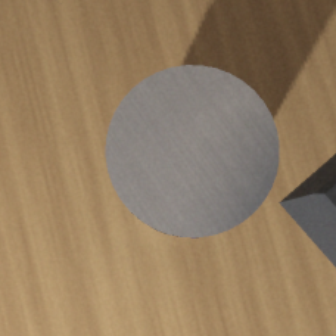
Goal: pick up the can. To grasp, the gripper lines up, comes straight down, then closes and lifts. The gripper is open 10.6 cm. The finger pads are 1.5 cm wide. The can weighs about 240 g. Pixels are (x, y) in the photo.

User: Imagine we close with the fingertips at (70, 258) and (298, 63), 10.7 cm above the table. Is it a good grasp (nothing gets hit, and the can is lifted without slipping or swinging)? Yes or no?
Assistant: Yes
